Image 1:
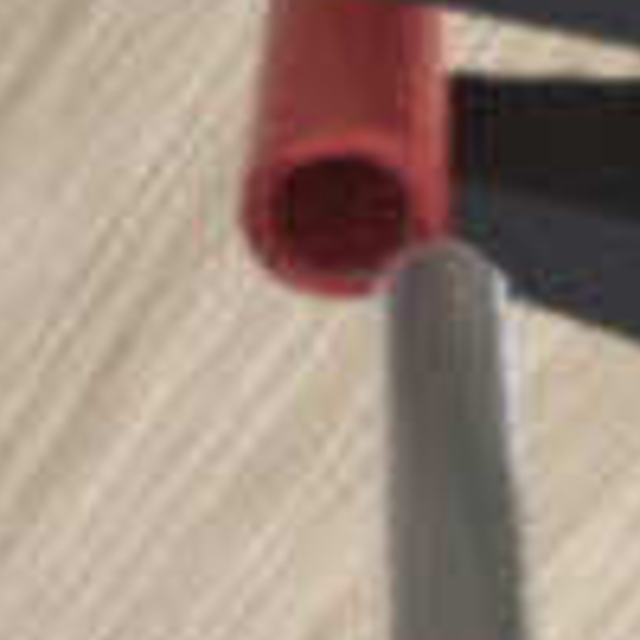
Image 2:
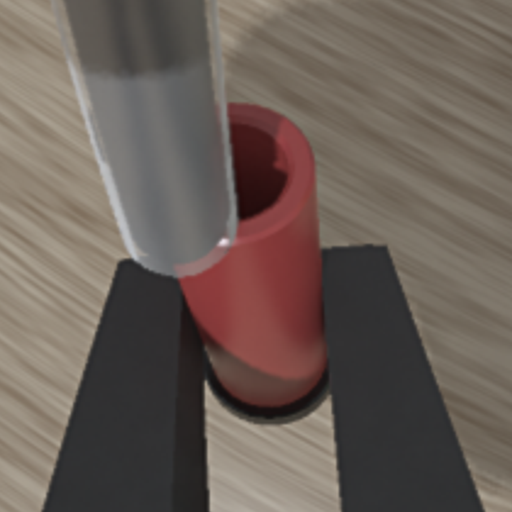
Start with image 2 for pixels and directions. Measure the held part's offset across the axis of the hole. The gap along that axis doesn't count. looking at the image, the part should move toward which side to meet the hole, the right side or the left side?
the right side
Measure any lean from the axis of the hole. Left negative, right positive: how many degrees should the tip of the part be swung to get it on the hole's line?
3°
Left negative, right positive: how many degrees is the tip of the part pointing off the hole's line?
-3°
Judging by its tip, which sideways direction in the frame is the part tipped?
Left
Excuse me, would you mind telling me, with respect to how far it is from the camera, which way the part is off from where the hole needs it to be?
Too near the camera
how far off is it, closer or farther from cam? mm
closer, 6.3 mm
